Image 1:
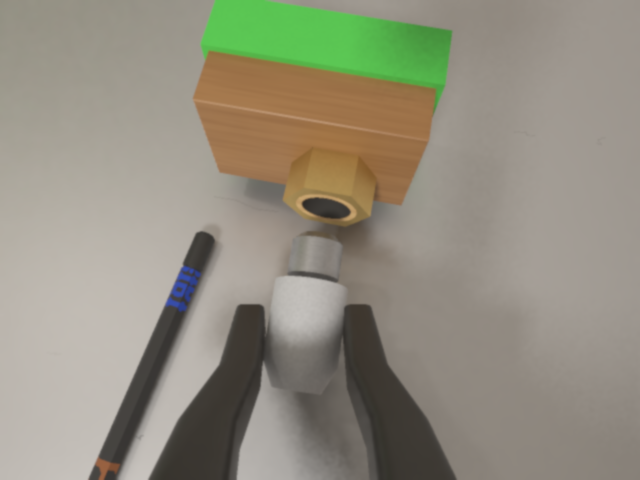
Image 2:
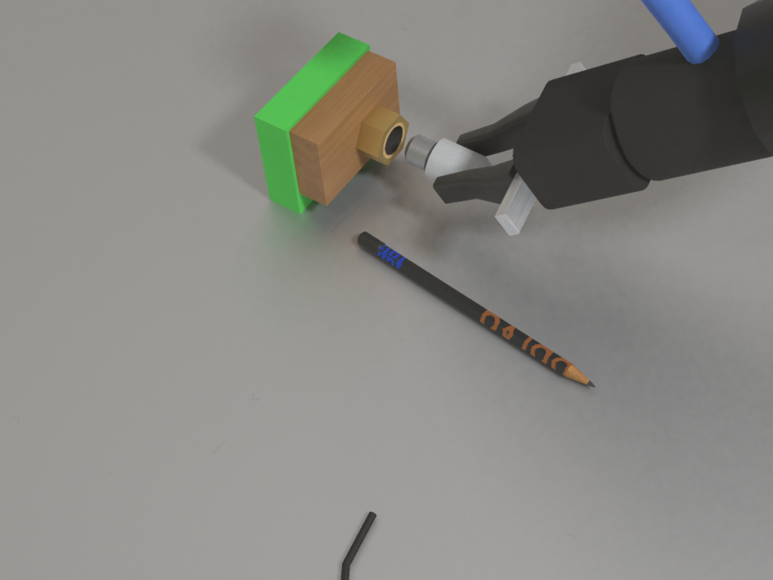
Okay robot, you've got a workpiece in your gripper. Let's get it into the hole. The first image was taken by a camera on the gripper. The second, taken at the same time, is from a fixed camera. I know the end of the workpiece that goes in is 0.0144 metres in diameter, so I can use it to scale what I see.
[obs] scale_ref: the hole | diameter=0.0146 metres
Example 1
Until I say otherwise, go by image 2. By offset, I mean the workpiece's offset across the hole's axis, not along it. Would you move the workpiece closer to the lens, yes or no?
No
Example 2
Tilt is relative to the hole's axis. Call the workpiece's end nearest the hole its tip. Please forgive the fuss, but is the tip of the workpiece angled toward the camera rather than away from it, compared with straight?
Yes
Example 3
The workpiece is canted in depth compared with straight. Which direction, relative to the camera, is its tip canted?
Toward the camera
